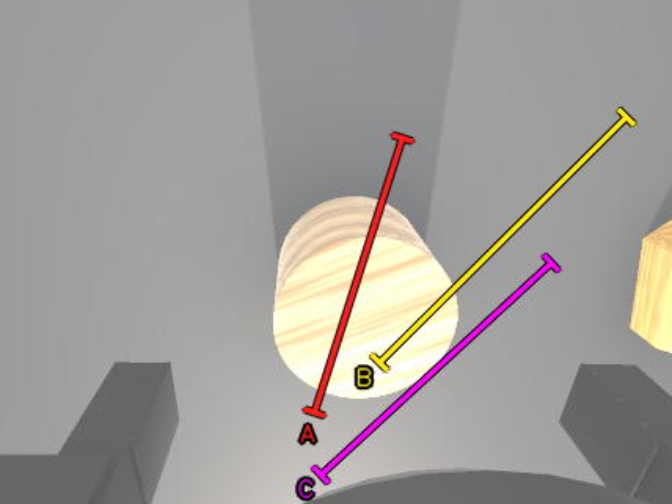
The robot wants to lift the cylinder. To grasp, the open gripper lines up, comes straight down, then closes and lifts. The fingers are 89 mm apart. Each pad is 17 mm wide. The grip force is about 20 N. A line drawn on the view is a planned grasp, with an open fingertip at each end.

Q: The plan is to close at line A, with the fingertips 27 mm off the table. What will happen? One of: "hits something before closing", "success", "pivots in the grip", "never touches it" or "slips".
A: success
